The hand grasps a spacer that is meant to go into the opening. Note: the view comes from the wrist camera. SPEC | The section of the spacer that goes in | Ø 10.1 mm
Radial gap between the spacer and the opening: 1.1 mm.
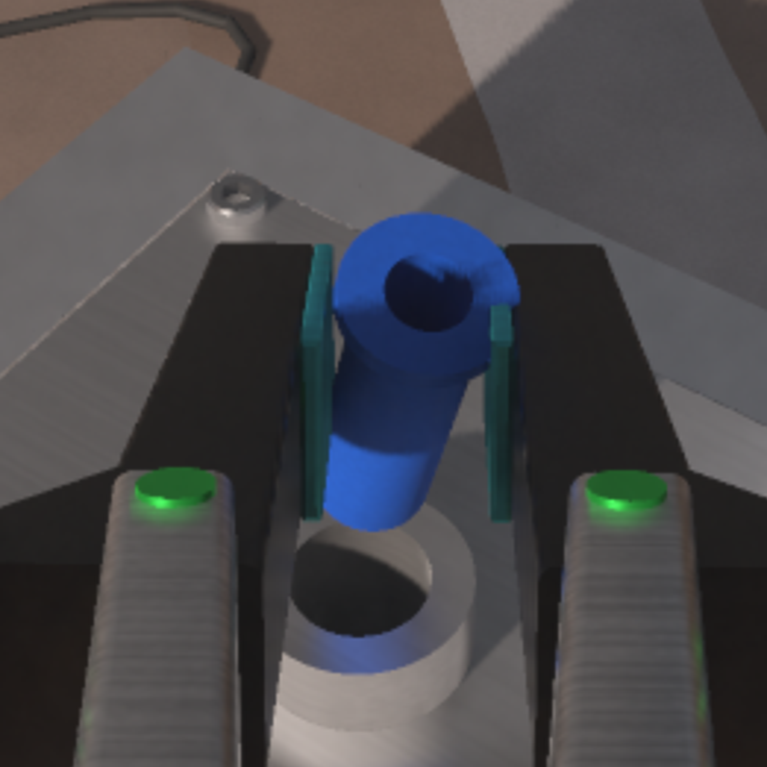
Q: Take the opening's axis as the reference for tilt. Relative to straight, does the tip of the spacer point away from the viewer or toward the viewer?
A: away
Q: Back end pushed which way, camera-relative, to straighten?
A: Away from the camera.
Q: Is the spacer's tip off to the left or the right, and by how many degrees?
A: The left, 8°
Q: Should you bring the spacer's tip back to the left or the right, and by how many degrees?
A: The right, 8°
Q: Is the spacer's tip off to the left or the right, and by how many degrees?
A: The left, 8°
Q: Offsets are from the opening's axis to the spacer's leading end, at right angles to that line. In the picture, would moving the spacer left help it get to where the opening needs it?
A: Yes
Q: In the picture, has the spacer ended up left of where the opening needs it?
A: No
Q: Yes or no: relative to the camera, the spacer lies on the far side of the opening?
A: Yes
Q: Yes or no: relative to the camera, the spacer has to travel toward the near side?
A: Yes
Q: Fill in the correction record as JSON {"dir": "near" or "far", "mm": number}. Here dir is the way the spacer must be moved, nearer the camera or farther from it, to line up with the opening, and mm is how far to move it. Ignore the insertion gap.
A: {"dir": "near", "mm": 5.4}
